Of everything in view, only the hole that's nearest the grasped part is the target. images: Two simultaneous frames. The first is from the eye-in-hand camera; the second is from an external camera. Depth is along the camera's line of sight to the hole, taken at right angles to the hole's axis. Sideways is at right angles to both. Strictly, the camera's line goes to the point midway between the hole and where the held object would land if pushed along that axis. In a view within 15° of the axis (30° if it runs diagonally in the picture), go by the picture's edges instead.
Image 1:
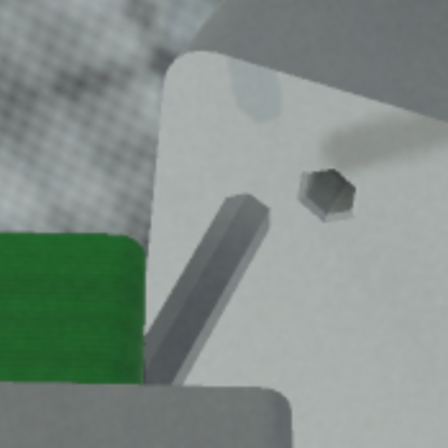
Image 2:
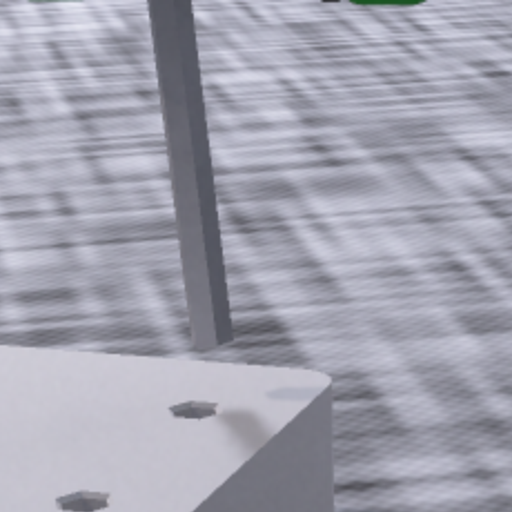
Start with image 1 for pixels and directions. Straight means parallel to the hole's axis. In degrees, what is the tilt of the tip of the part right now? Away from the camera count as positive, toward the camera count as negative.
-4°
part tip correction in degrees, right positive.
3
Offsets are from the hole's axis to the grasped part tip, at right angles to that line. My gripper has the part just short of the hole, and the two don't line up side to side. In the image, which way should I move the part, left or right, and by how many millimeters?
Right, 4.9 mm
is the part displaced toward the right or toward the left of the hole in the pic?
toward the left
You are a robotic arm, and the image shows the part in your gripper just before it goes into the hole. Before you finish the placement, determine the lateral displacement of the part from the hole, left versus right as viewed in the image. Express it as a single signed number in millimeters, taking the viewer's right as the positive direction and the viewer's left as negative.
-4.9 mm
